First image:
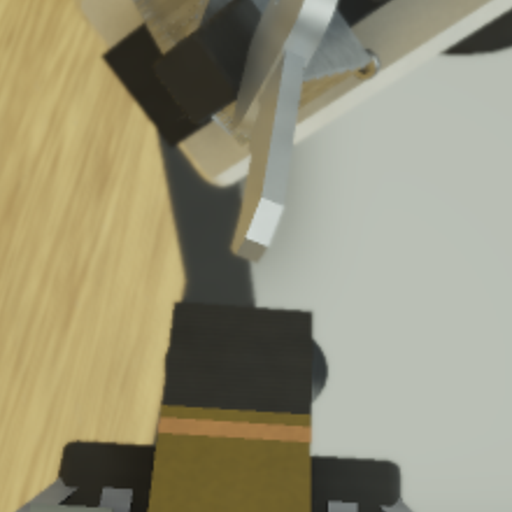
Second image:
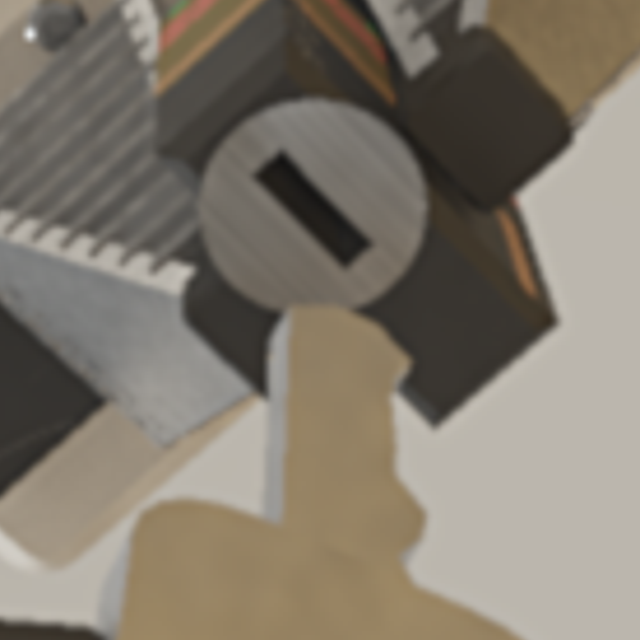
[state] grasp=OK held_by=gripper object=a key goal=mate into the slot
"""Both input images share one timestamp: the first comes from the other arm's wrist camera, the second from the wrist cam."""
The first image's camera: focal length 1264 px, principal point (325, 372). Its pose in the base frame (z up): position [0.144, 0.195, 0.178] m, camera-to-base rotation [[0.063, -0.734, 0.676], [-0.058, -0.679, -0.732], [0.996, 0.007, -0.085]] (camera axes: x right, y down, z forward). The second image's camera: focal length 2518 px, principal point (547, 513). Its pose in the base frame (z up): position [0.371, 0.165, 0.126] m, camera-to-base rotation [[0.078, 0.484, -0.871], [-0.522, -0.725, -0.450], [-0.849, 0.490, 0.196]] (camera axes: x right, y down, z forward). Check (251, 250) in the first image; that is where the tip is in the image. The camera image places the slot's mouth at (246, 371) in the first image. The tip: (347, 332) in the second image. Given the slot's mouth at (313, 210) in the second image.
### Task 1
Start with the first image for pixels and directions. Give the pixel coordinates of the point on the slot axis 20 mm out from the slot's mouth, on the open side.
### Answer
(255, 223)

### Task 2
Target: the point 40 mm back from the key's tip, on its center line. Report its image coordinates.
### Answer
(288, 29)

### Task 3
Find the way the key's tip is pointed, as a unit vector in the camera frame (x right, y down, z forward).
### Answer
[-0.07, 0.73, -0.68]

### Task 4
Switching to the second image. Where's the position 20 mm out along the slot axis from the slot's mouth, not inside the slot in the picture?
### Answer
(329, 332)

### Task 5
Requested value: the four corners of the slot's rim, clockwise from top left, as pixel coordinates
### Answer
(249, 176), (281, 147), (375, 243), (344, 271)

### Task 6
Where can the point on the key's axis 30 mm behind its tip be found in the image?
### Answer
(349, 601)

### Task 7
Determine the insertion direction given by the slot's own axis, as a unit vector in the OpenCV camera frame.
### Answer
[-0.13, -0.45, 0.88]

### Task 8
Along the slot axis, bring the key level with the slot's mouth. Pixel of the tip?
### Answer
(331, 224)

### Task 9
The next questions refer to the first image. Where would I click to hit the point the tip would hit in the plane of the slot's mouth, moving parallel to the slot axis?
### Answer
(243, 382)

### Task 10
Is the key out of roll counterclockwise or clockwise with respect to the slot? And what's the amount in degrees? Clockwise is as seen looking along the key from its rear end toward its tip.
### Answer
Counterclockwise, 21°

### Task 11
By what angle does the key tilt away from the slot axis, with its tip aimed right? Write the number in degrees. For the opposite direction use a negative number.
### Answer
-4

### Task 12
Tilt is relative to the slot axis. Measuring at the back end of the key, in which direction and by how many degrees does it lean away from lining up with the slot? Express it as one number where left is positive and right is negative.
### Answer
-4°

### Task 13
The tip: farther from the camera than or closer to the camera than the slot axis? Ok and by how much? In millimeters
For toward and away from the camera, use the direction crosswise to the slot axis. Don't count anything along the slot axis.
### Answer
Farther, 1.5 mm

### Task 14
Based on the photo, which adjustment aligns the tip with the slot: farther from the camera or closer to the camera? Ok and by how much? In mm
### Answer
Closer, 1.5 mm
